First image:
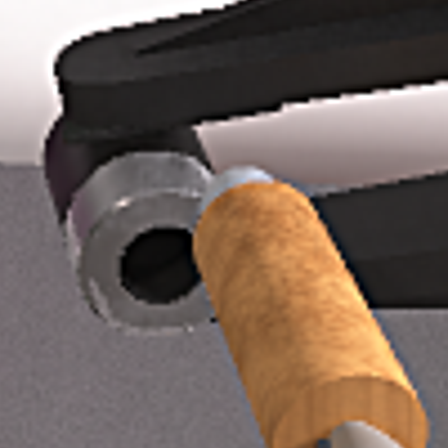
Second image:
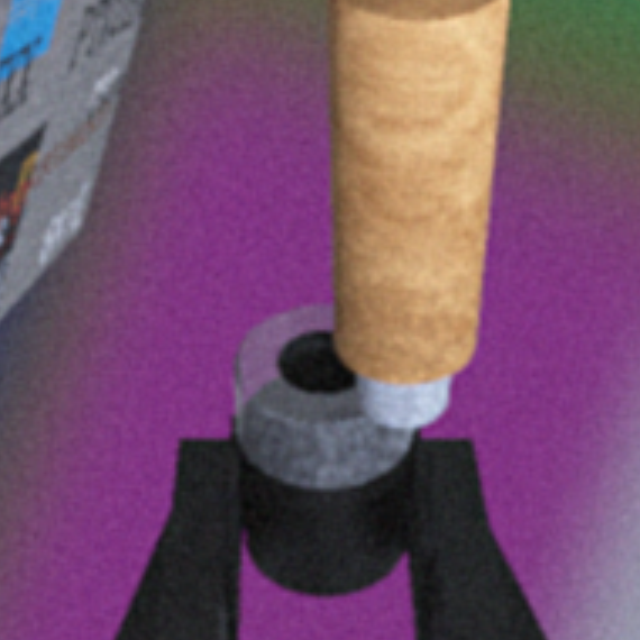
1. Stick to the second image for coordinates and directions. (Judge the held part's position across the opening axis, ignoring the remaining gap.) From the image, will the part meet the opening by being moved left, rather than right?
Yes
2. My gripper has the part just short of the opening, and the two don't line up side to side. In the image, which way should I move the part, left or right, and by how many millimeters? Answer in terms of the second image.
Left, 7 mm
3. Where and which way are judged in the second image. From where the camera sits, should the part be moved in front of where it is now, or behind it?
behind
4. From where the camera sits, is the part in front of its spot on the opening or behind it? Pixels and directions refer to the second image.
in front
